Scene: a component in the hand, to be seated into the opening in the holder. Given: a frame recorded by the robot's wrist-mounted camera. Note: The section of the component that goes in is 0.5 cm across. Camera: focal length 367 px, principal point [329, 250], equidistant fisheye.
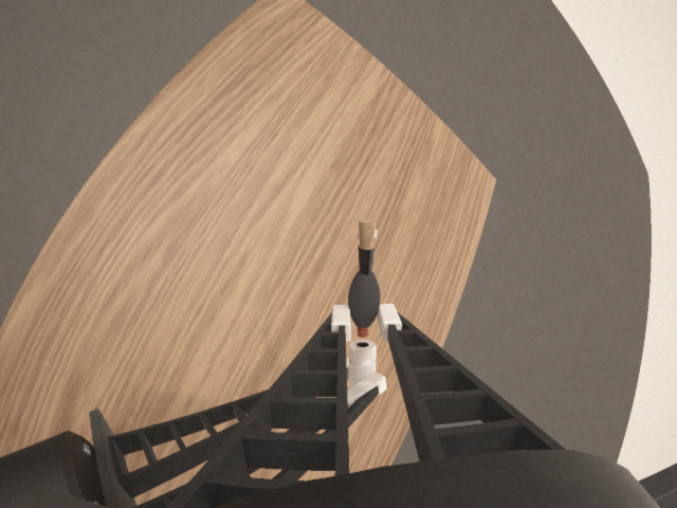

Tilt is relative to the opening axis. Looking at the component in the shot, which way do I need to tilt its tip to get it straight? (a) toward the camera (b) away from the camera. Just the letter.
a
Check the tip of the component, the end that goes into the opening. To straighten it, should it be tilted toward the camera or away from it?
Toward the camera
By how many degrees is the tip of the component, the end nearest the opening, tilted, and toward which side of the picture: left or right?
2° to the left
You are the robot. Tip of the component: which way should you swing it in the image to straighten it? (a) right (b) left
a
